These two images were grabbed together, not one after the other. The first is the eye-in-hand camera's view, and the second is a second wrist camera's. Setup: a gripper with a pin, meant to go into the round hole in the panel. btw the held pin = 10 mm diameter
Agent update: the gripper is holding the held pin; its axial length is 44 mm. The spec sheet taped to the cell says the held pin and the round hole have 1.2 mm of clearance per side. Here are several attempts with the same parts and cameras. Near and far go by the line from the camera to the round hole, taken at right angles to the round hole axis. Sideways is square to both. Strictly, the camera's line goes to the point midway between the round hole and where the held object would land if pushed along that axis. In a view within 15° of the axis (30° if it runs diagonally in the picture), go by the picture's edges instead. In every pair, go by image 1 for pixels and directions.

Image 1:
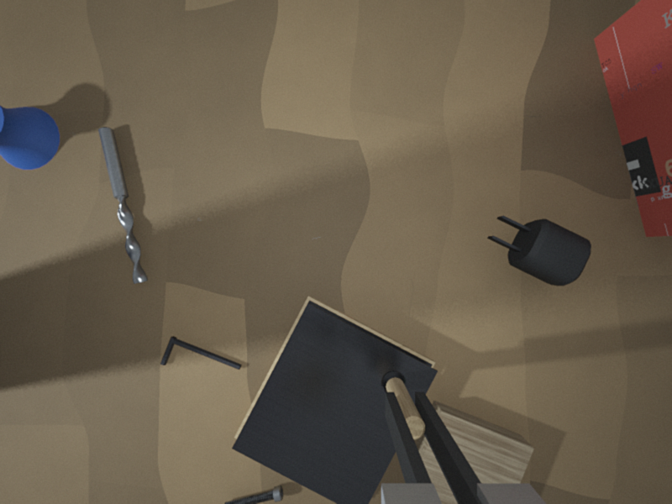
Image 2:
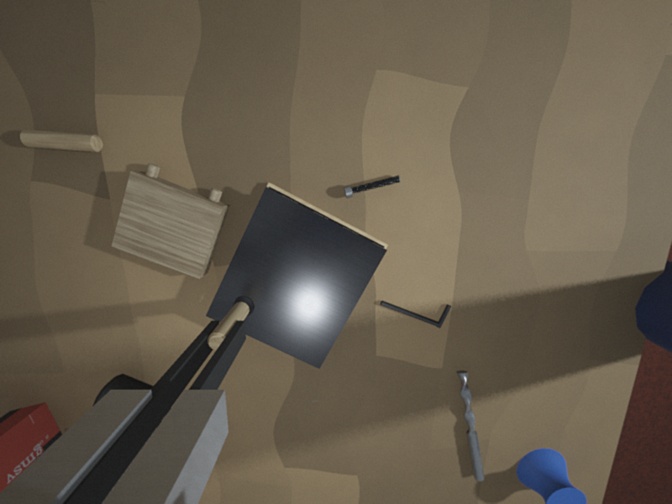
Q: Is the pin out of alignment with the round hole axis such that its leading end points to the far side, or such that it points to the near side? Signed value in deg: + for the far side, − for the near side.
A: 0.0
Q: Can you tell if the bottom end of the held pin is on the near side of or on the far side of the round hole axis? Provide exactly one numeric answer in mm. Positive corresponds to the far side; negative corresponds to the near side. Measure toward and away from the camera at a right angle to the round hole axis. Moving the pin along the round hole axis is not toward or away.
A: 0.0
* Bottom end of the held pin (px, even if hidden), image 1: x=394, y=385
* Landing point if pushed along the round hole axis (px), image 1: x=393, y=383

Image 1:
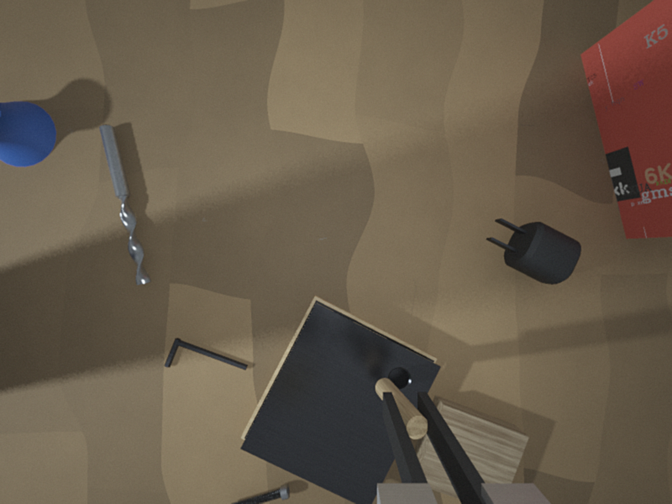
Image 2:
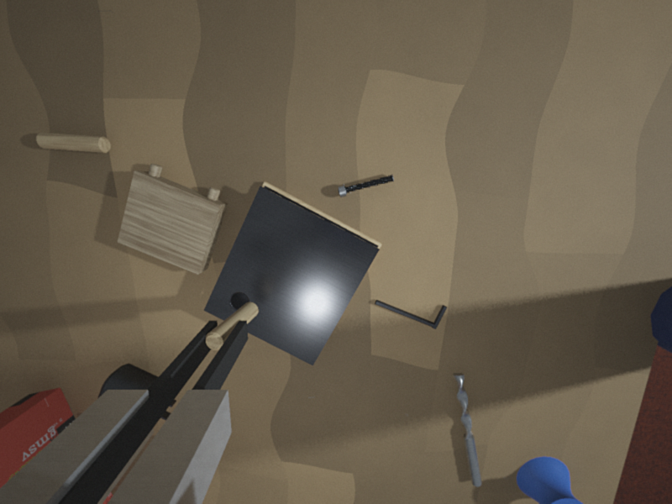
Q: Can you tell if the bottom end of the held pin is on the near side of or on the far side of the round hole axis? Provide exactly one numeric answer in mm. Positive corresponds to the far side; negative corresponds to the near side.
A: -6.2
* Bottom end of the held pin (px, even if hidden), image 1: x=383, y=386
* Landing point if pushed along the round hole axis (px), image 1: x=379, y=379

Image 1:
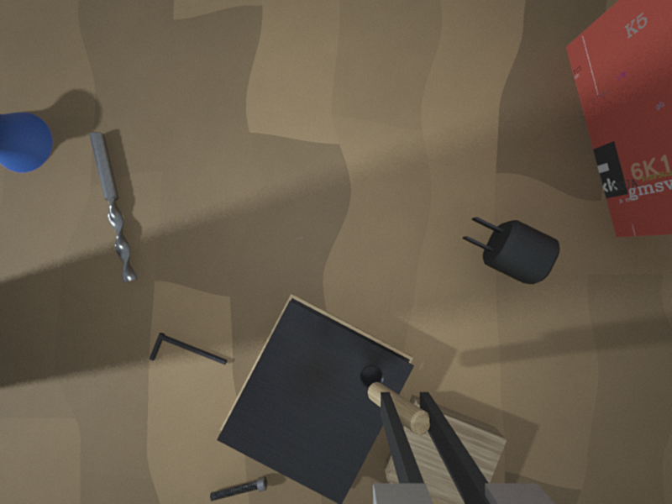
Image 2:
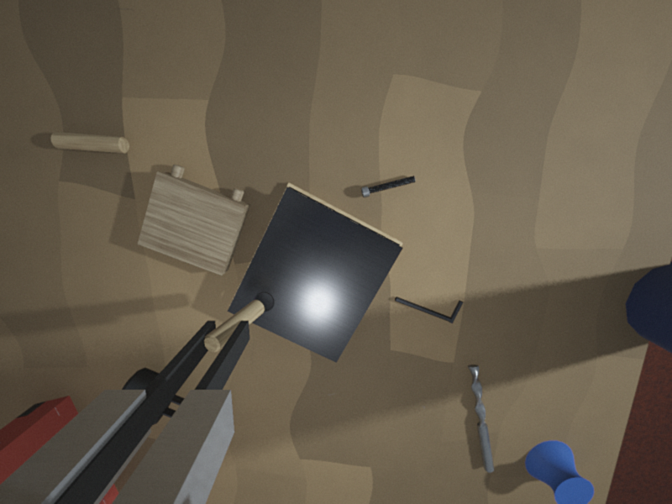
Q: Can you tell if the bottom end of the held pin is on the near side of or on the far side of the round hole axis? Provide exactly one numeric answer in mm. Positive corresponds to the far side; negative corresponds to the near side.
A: 2.4
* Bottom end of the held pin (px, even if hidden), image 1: x=375, y=391
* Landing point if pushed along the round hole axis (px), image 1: x=372, y=381

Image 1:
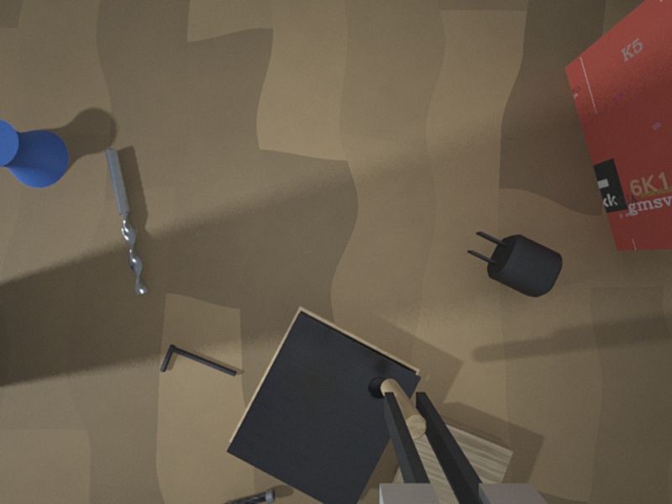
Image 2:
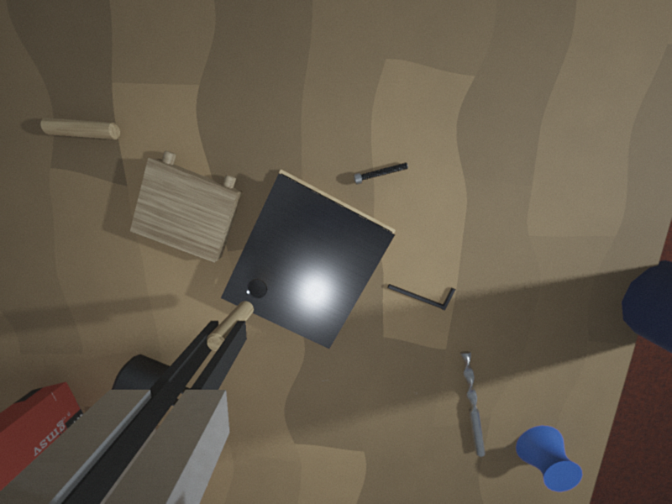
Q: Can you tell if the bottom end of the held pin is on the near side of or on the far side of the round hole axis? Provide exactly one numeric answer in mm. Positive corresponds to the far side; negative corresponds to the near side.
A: -5.4
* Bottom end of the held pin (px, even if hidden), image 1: x=389, y=387
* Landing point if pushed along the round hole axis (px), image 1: x=385, y=377

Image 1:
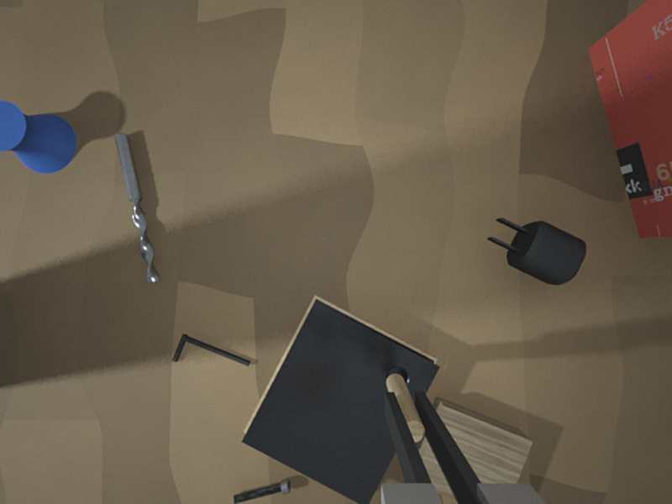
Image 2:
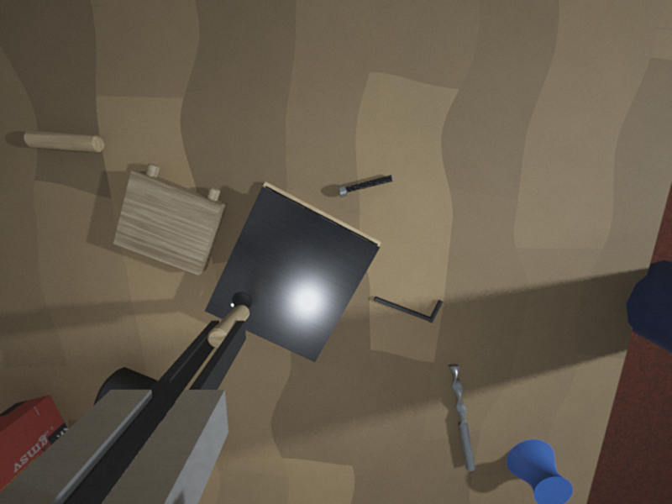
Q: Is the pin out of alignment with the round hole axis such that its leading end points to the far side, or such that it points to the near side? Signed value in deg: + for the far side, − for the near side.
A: -5.6
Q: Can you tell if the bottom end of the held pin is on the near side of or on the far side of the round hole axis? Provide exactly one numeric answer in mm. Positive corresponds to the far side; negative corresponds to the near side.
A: -3.9
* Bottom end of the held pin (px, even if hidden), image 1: x=394, y=381
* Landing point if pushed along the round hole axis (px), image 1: x=391, y=374
